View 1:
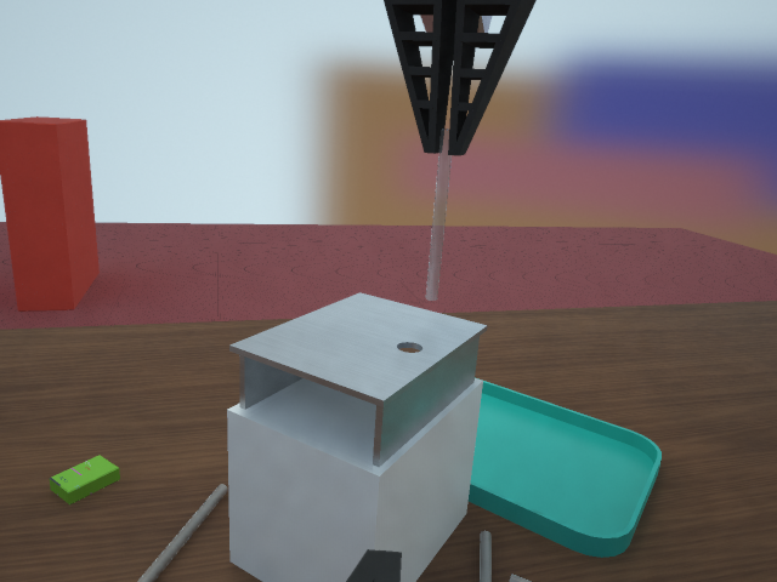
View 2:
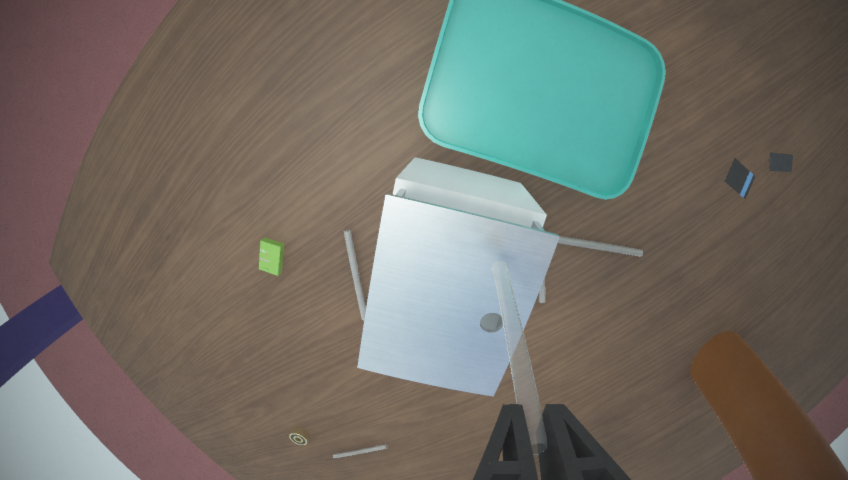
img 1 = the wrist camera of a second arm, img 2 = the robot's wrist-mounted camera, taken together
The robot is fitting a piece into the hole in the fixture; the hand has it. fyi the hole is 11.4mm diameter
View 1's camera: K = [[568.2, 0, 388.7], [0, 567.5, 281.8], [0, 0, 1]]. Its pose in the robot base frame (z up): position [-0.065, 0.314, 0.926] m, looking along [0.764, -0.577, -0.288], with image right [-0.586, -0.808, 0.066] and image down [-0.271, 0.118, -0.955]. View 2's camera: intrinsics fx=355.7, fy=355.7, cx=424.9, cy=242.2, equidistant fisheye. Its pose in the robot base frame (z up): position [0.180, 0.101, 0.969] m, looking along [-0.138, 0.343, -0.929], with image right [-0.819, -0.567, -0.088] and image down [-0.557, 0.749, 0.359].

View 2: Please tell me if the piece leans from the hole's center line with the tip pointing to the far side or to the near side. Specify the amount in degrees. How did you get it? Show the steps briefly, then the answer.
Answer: If it were straight, the piece would be seen about 26° from end-on
It's seen about 33° from end-on
Its rear end leans 33 - 26 = 7° to the far side, so its tip points to the near side
=> Near side, 7 degrees
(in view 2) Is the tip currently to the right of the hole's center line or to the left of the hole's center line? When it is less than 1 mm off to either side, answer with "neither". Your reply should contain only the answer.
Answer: Right
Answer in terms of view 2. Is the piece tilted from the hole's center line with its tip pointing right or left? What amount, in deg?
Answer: 0 degrees
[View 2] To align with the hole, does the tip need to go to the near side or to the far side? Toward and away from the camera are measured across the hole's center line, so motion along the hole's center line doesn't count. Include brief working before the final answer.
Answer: View 2: tip at (499, 266), hole at (491, 322)
View 1: tip at (431, 298), hole at (409, 347)
Let g be the gap along the axis, d the offset away from view 2's camera, and s the offset to the right in view 2
s ≈ 7.4 mm
In view 2 it looks -21.5 mm out along the axis: 0.56 g + 0.83 d - 0.03 s = -21.5
In view 1 it looks 24.5 mm out along the axis: 0.92 g - 0.39 d - 0.01 s = 24.5
Solving: g = 12.3 mm, d = -33.9 mm
=> Far side
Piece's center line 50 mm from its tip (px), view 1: (441, 197)
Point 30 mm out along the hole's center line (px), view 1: (415, 281)
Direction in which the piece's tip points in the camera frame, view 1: [-0.06, 0.91, 0.40]
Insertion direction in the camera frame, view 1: [-0.07, 0.96, 0.29]
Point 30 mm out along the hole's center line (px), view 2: (497, 363)
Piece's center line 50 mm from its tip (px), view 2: (519, 358)
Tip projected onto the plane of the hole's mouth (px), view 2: (496, 254)
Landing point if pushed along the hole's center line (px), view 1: (429, 321)
